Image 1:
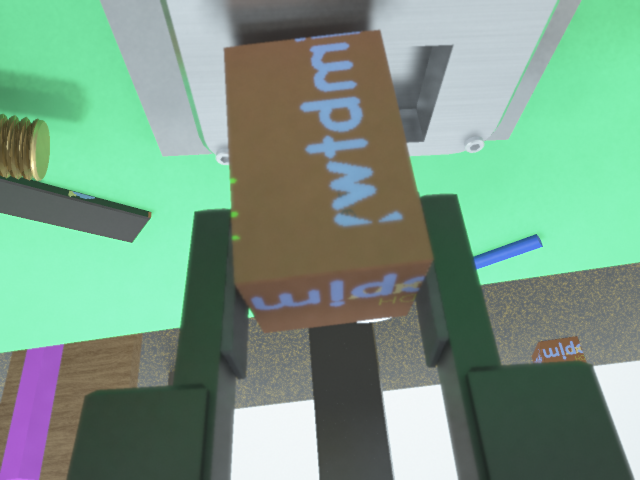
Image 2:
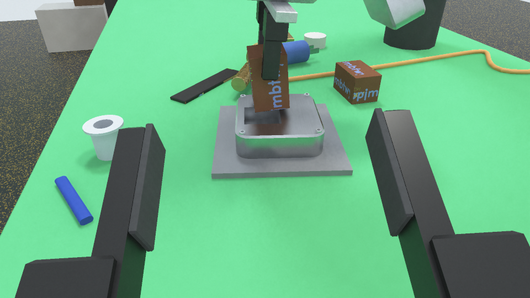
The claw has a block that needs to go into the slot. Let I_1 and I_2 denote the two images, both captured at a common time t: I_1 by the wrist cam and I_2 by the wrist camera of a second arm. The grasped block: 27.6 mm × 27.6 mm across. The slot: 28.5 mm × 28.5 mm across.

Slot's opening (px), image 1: [373, 101]
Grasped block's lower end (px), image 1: [306, 91]
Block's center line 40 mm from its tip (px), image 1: [331, 277]
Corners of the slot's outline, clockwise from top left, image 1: [308, 50], [453, 44], [424, 141], [308, 147]
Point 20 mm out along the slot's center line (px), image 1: [386, 174]
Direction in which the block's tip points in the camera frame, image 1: [-0.12, -0.90, 0.42]
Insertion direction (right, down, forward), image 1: [-0.08, -0.87, 0.49]
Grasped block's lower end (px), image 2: [270, 102]
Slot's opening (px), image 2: [262, 115]
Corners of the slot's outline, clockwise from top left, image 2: [244, 107], [278, 106], [281, 123], [244, 124]
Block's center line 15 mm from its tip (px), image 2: [268, 85]
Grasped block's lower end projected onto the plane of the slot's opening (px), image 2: [270, 106]
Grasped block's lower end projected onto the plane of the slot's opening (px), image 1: [305, 78]
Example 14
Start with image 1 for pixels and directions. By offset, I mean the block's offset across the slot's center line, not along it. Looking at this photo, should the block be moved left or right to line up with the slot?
It should be moved right.
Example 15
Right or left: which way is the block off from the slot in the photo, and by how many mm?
Left, 14 mm
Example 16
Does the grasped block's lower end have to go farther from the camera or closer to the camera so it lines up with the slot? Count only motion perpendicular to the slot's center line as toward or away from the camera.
Farther
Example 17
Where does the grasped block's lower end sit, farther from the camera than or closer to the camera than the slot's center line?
Closer
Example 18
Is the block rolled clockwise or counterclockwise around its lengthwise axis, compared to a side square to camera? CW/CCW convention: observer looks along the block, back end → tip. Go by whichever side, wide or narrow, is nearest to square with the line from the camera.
Clockwise
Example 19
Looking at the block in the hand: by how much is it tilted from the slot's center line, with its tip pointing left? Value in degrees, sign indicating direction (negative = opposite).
1
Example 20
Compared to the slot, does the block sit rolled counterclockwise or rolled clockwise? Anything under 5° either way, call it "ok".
ok
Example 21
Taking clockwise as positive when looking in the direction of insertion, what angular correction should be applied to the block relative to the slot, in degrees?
4°
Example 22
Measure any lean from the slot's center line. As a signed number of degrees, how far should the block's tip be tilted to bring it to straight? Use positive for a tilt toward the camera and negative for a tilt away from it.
-5°
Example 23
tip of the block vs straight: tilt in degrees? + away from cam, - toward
-5°
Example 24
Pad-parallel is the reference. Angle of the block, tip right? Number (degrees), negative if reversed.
-4
